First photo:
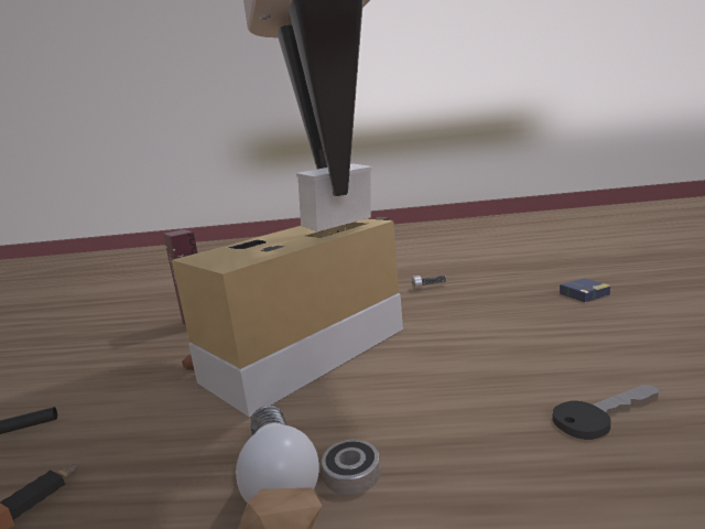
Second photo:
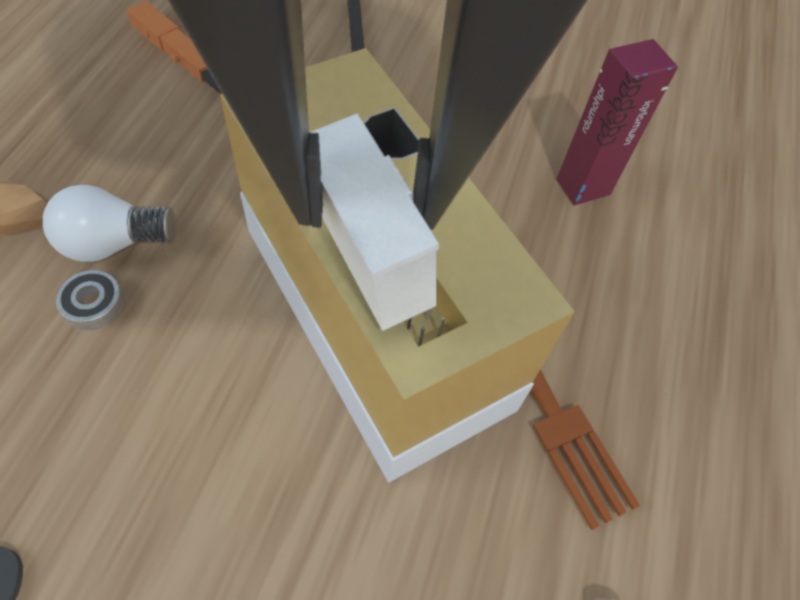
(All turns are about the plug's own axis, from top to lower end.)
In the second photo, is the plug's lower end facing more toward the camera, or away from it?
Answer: away
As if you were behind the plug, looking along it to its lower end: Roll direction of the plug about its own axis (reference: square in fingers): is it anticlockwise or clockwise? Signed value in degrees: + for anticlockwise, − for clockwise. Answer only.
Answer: 26
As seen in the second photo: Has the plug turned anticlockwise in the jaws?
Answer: yes
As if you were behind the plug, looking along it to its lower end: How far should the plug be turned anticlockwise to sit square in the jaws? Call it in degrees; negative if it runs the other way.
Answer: -26
